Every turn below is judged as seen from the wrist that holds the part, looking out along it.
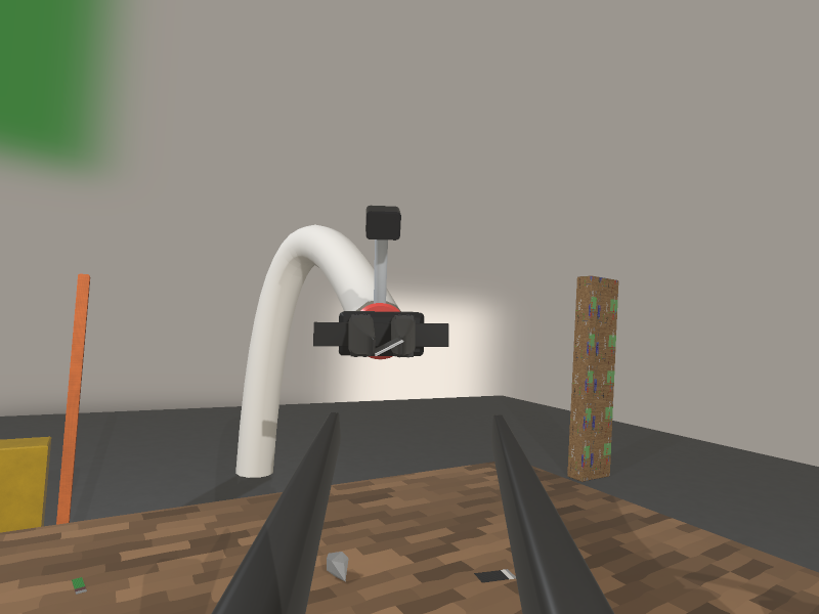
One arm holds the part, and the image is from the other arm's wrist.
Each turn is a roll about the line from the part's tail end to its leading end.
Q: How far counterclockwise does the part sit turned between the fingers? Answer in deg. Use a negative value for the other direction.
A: -28
